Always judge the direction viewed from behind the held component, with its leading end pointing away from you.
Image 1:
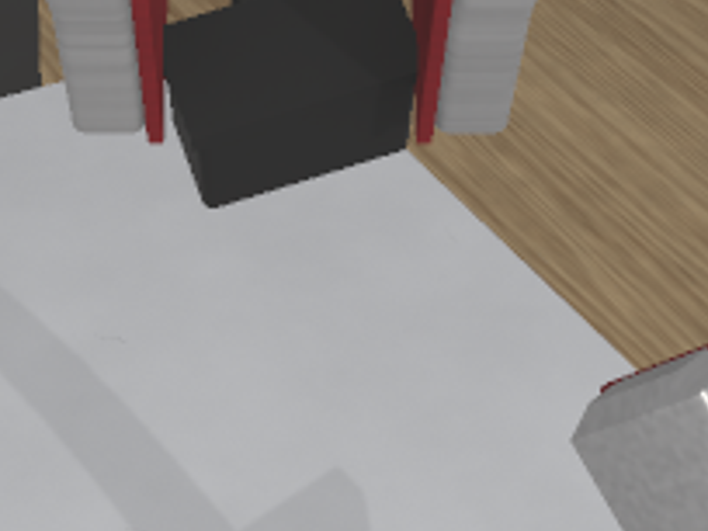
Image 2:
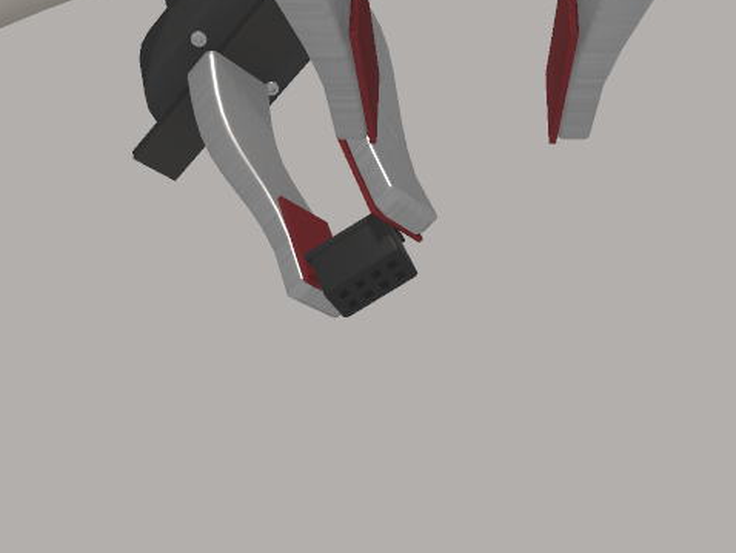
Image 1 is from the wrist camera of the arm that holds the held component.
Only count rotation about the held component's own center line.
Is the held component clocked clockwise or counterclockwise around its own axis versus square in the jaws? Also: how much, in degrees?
Counterclockwise, 19°
